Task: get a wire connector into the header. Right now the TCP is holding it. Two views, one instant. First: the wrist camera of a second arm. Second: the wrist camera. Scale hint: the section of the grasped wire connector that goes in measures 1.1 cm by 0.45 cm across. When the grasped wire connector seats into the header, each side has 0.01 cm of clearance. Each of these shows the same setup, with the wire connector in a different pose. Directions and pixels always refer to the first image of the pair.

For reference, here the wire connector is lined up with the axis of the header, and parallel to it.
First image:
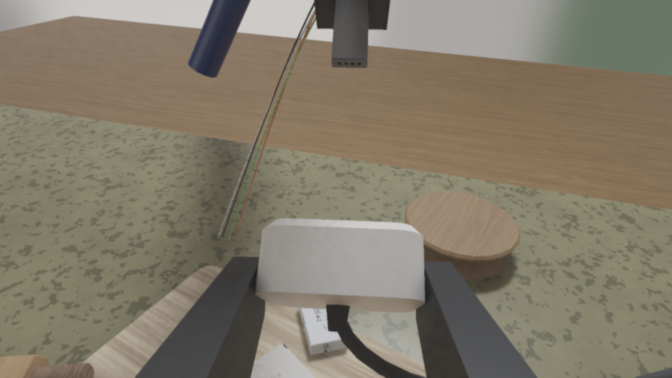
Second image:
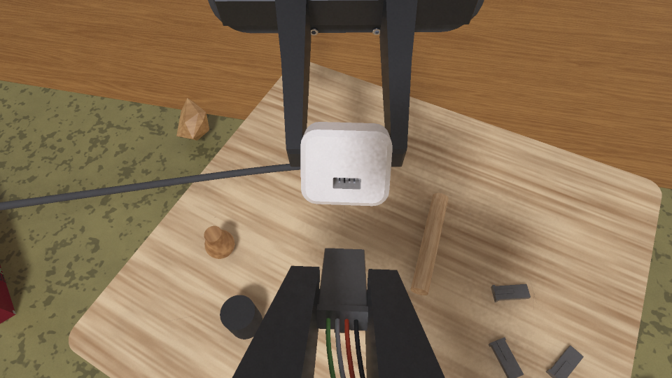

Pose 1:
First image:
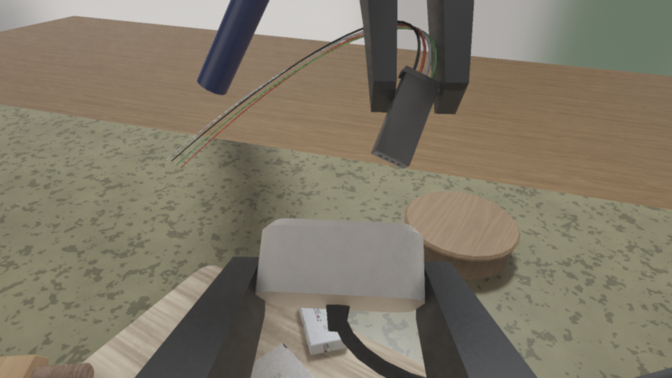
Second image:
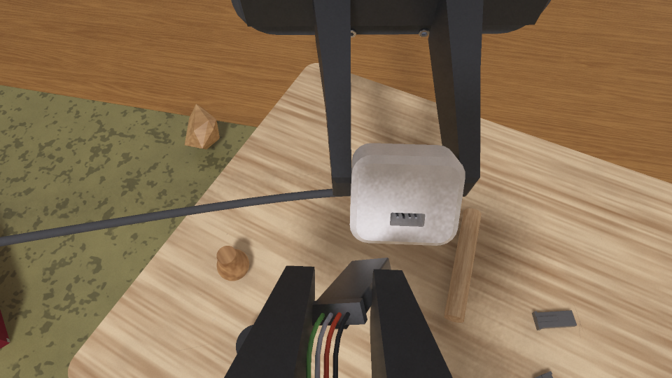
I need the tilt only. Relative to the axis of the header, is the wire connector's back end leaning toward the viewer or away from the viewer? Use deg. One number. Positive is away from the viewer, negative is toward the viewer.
-7
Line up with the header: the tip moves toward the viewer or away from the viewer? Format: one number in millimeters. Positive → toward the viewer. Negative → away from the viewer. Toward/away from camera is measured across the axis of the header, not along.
3.1
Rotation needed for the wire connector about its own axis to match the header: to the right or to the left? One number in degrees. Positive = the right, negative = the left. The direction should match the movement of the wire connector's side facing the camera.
-17
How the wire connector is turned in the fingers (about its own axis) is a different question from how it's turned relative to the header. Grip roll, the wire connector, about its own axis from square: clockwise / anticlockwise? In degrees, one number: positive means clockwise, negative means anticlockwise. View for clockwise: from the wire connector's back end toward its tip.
-16
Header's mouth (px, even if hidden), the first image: [340, 241]
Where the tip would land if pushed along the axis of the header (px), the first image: [389, 246]
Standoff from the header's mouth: 25.0 mm

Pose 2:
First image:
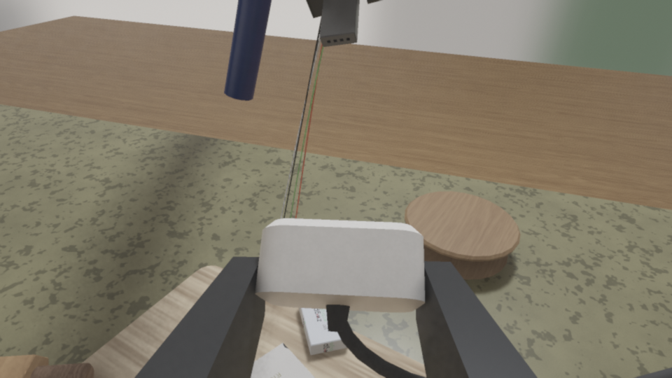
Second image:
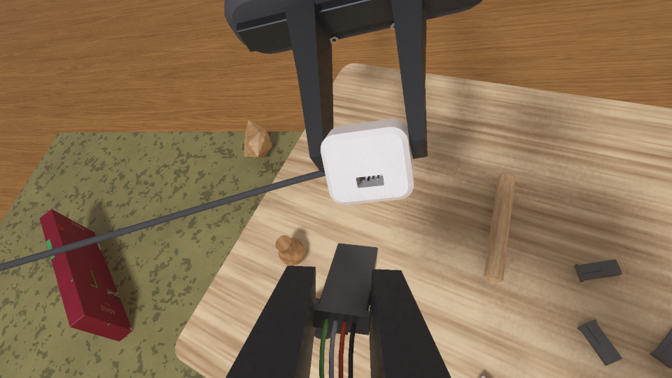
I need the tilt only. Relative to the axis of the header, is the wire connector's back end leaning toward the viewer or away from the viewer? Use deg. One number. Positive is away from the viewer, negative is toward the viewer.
3
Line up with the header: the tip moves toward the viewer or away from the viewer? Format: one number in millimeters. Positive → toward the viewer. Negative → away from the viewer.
-3.2
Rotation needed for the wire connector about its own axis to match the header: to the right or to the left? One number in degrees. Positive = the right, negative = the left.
12
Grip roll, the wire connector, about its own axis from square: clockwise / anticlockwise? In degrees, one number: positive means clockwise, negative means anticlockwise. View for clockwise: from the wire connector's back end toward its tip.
-1
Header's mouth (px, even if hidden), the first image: [340, 241]
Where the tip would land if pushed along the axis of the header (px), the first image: [326, 237]
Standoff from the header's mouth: 61.7 mm

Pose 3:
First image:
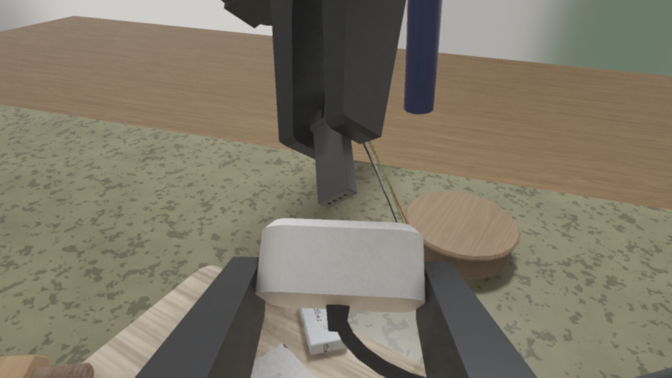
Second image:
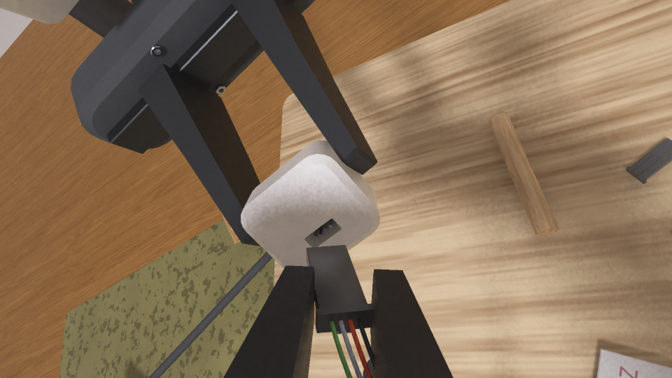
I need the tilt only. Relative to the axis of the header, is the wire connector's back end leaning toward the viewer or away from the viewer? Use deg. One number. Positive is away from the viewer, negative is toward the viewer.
9
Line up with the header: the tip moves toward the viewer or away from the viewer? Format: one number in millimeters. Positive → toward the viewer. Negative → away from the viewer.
0.5
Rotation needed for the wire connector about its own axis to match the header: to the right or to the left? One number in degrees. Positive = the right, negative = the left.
41
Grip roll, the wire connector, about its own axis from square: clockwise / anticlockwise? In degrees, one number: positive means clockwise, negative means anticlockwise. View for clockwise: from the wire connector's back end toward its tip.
0
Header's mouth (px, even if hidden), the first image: [340, 241]
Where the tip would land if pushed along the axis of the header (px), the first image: [335, 242]
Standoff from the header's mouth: 11.8 mm

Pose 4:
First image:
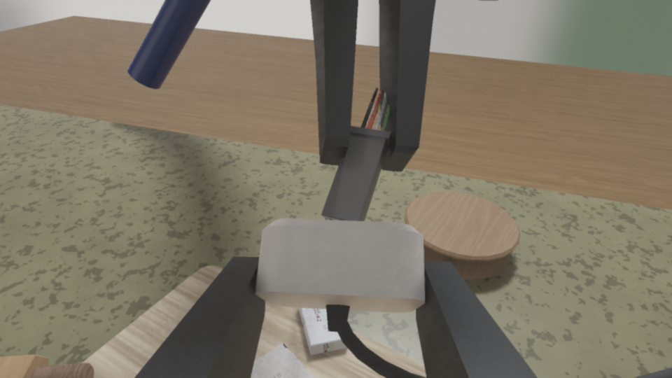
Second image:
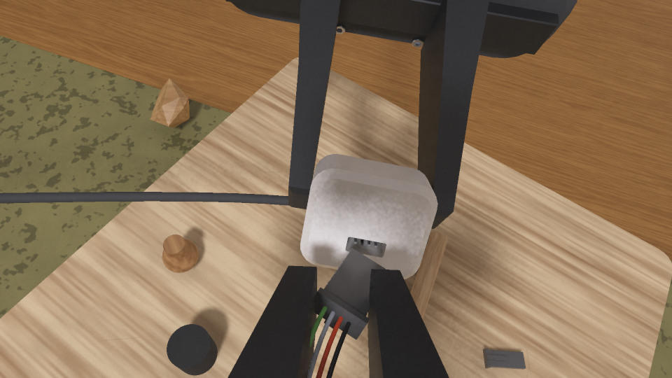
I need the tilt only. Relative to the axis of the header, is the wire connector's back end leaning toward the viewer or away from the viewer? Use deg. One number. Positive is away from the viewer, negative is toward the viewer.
-4
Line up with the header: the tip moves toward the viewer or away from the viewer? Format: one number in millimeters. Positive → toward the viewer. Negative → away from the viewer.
2.0
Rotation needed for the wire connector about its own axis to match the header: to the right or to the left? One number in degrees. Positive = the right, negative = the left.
15
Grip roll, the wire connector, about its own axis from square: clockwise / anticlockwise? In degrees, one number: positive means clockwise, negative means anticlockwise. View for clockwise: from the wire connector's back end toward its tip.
26
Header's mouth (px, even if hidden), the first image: [340, 241]
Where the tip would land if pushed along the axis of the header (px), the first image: [340, 243]
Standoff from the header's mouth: 5.9 mm
